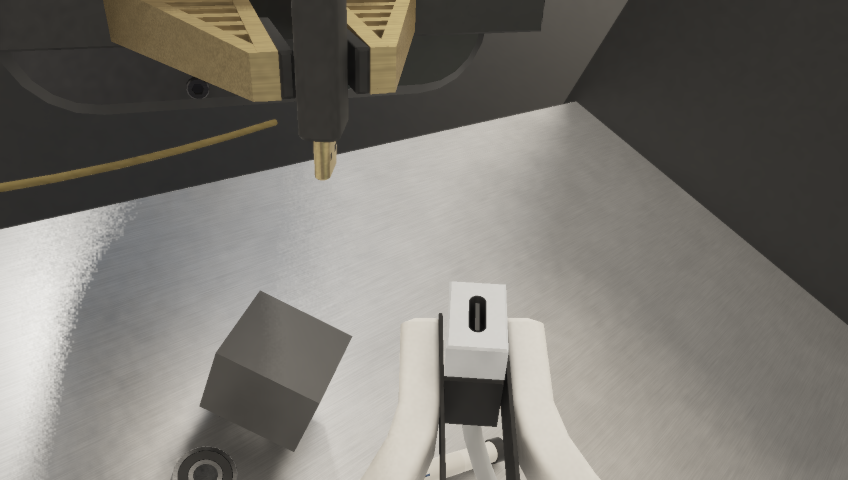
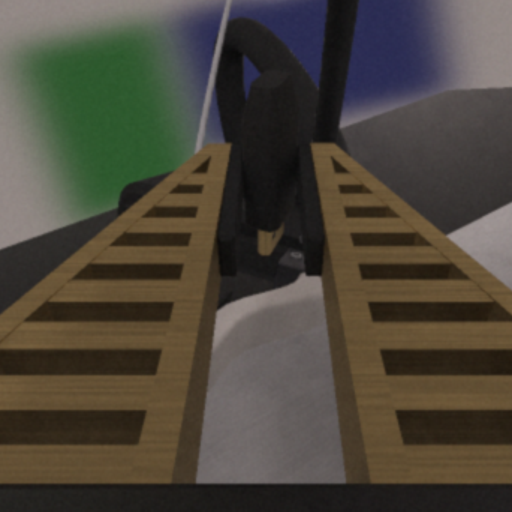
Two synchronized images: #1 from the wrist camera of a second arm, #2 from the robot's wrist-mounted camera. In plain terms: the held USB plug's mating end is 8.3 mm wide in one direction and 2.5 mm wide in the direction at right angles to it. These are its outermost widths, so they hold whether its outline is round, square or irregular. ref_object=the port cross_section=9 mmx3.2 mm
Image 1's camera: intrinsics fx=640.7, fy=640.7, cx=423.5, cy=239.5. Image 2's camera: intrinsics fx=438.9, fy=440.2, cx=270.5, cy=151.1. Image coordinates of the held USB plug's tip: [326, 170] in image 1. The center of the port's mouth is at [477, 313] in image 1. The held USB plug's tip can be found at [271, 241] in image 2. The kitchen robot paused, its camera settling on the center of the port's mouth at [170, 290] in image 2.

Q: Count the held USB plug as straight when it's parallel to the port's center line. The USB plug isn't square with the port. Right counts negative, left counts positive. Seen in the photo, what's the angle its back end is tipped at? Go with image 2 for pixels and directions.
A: 6°

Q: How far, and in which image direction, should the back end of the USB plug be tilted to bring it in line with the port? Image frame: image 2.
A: 6° to the right

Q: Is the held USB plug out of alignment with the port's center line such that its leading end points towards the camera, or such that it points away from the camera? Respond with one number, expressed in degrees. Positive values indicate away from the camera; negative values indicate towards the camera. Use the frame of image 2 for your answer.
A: 9

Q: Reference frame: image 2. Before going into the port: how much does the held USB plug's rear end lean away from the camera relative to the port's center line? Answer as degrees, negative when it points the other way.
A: -9

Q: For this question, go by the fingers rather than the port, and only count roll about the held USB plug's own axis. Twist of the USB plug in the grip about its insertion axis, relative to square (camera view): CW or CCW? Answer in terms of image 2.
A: CW

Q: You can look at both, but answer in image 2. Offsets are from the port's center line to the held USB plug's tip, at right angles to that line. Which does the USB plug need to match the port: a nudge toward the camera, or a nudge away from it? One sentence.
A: It needs a nudge away from the camera.
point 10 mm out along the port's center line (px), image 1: [481, 273]
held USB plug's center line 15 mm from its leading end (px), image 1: [322, 79]
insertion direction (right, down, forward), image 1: [-0.02, 0.76, 0.65]
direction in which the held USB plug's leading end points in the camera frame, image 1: [-0.04, 0.87, 0.50]
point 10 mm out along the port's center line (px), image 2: [171, 255]
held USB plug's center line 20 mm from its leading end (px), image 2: [271, 150]
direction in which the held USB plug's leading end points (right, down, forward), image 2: [0.00, 0.86, 0.50]
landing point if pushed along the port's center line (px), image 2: [260, 347]
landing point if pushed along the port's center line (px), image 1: [337, 283]

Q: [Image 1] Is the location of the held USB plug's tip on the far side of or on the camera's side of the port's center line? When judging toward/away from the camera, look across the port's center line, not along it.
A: far side

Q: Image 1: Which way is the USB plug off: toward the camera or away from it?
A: Away from the camera, 8.0 mm.
